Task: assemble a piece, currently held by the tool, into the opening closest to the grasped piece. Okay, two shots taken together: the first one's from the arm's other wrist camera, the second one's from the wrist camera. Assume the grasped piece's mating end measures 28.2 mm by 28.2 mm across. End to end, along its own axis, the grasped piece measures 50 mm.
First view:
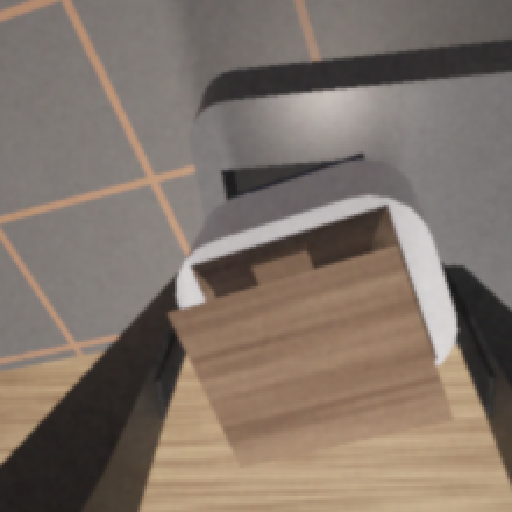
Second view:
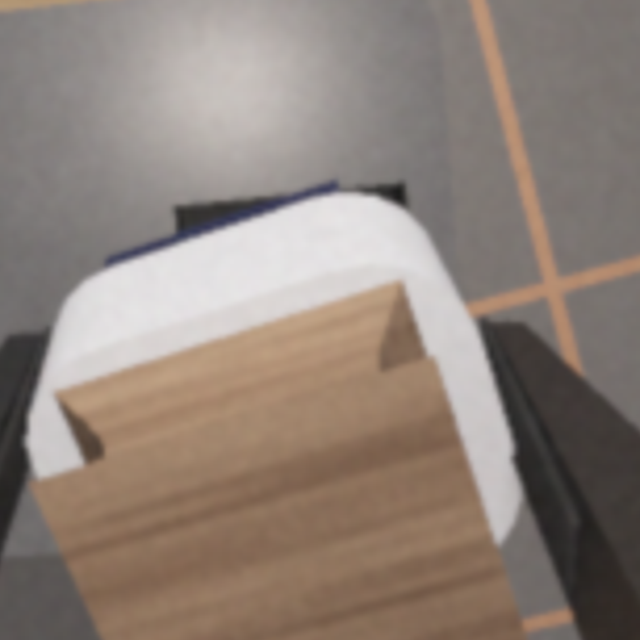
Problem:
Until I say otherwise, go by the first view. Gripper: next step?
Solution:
Swing the piece's tail end 12° farther from the camera, pivoting on its tip. Twist it 14° clockwise, as seen from its tail end. Shift the piece 5.2 mm left and 0.6 mm farther from the camera. Then slide it straight in.
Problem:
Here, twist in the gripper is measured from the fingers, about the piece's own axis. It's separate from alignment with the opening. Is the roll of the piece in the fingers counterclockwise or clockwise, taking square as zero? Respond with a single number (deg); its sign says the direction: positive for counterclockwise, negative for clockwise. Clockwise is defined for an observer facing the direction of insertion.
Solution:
17
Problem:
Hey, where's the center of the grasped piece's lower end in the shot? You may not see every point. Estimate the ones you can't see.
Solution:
(318, 232)
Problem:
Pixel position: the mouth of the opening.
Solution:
(295, 220)
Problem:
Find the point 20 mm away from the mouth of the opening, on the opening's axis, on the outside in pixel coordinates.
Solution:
(291, 277)
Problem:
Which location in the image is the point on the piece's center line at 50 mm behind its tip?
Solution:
(312, 364)
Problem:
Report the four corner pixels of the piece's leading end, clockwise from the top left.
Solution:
(237, 195), (360, 154), (398, 269), (281, 302)
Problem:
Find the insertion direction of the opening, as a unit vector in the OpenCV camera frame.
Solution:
[0.08, -0.57, 0.82]
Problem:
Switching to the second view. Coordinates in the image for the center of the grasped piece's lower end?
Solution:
(258, 319)
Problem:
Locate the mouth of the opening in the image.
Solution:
(299, 307)
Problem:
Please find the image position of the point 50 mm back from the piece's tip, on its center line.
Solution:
(284, 565)
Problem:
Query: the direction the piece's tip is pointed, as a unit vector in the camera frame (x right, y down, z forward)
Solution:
[0.04, -0.36, 0.93]
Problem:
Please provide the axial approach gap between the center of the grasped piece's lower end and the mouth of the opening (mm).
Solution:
5.1 mm
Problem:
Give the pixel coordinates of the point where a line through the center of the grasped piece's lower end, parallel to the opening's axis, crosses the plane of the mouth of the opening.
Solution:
(257, 311)
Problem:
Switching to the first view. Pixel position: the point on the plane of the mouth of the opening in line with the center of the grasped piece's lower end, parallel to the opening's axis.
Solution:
(318, 219)
